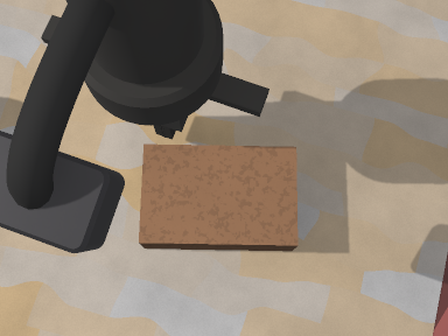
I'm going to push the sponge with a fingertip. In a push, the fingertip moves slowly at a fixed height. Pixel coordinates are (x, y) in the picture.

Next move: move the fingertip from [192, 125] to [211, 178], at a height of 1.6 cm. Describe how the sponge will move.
It slides along with almost no turn.

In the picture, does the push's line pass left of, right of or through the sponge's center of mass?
Through it

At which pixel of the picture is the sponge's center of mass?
[219, 198]

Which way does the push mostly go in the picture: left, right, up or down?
down
